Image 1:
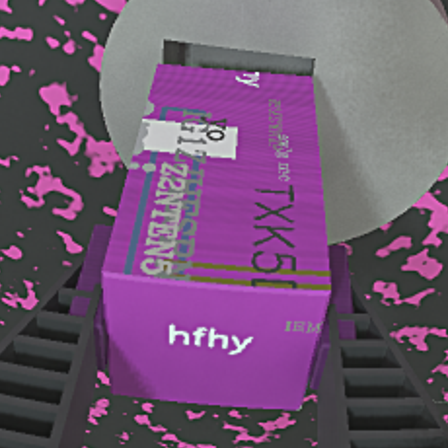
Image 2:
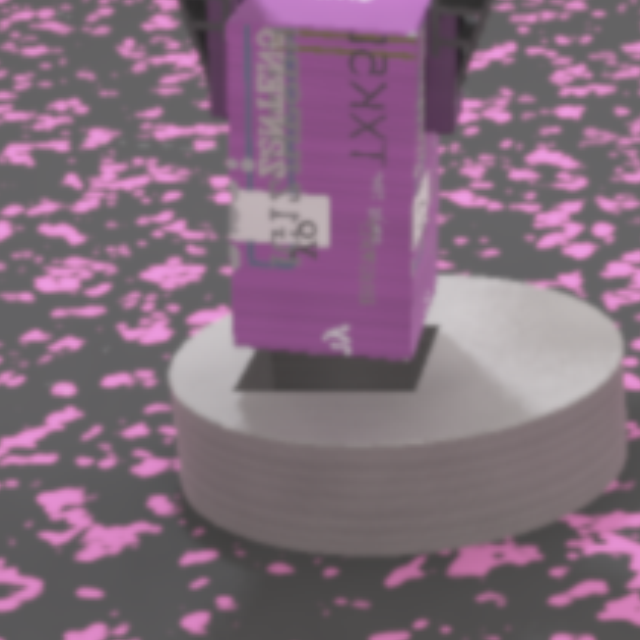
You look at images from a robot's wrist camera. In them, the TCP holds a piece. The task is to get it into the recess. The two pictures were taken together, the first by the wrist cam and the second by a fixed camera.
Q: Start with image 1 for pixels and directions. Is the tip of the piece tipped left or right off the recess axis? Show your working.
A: Tip at [229, 131]
50 mm back along its center line: [218, 259]
If it were straight, that would be at [199, 251]
The difference has a component of 20.7 px right
At about 4.51 px/mm, that's 20.7 / 4.51 = 4.6 mm
Its tail end leans asin(4.6 / 50) = 5° that way, so its tip points left
Answer: Left
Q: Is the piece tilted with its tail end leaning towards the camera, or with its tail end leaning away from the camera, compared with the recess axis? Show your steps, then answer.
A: If it were straight, the piece would be seen about 34° from end-on
It's seen about 36° from end-on
Its tail end leans 36 - 34 = 2° away from the camera, so its tip points towards the camera
Answer: Away
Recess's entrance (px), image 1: [233, 113]
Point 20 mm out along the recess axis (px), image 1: [223, 152]
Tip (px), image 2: [337, 319]
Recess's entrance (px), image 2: [339, 357]
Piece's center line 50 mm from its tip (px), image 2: [337, 115]
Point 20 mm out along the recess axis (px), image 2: [332, 277]
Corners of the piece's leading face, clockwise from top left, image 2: [270, 280], [432, 293], [408, 360], [236, 347]
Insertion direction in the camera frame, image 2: [0.04, 0.91, 0.41]
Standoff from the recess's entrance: 9.5 mm
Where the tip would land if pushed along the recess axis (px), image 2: [340, 357]
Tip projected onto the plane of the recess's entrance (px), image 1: [234, 113]
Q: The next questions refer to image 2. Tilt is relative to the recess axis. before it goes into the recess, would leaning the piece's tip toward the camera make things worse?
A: no
